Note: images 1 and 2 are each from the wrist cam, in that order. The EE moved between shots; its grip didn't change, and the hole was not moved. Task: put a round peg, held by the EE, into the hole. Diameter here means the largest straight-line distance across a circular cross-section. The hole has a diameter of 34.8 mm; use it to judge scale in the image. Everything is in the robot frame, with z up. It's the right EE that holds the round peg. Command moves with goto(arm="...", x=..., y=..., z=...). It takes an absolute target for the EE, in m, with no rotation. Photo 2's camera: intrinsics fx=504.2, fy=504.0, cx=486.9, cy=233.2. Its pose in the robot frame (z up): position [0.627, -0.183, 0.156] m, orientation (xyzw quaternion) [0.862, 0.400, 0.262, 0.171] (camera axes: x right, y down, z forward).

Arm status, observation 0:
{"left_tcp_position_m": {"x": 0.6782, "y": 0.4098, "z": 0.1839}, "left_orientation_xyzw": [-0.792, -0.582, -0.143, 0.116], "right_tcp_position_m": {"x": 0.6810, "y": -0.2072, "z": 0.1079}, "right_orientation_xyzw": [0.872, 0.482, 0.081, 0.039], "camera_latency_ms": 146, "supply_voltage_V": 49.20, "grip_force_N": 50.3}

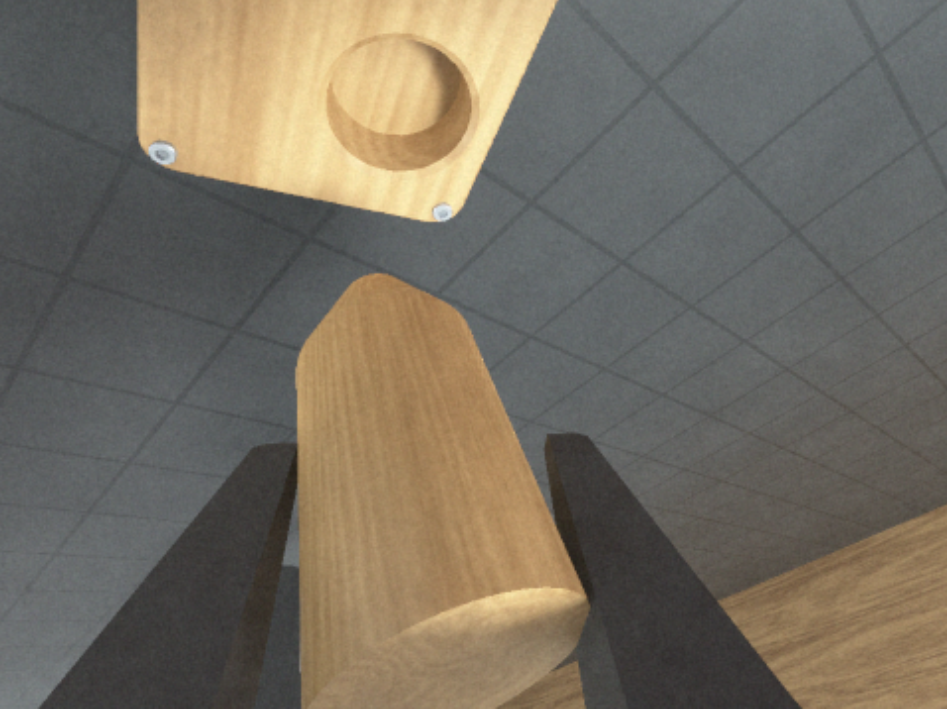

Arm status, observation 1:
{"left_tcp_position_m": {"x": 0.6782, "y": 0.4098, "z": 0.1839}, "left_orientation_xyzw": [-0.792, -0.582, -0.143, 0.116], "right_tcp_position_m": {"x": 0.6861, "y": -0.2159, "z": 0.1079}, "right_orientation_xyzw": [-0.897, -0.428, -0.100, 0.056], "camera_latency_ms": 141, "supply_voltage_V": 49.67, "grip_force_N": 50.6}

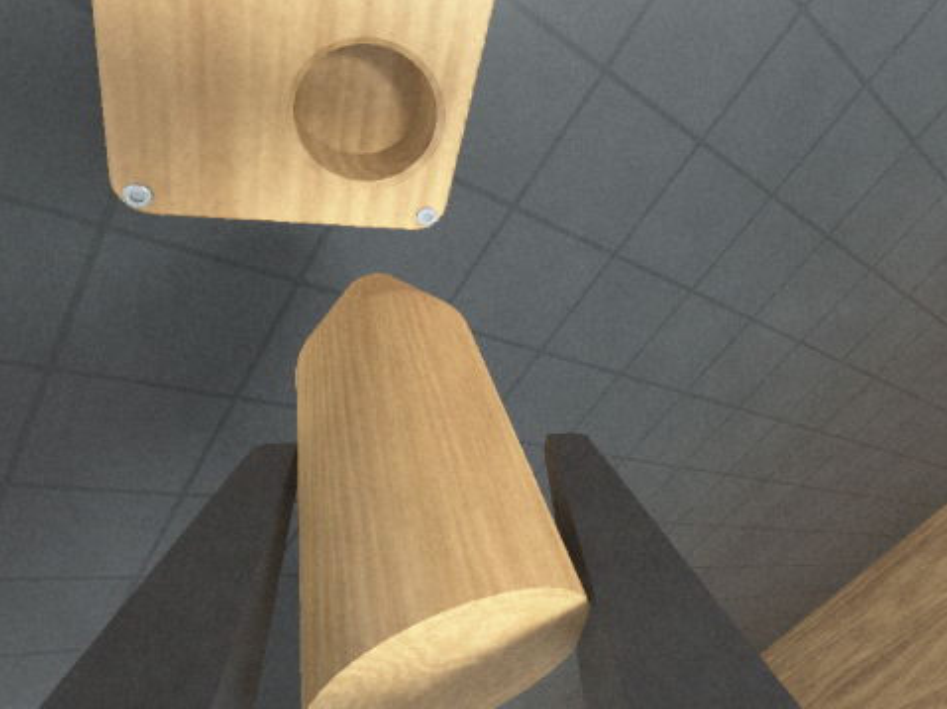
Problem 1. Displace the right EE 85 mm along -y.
goto(arm="right", x=0.6861, y=-0.3009, z=0.1079)
